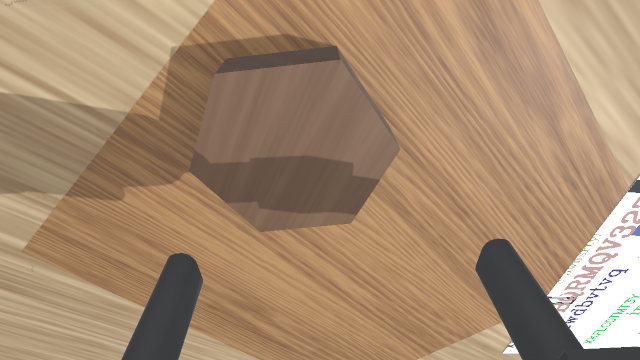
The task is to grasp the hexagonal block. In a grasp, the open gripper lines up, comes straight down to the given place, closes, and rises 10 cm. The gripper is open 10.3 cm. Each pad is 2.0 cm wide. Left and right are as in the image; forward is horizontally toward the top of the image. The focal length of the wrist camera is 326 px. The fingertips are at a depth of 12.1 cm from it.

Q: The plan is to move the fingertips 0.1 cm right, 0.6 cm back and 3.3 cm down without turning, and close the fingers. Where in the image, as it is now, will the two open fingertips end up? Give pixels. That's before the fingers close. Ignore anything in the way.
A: (224, 219) and (445, 209)

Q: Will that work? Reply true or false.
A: false
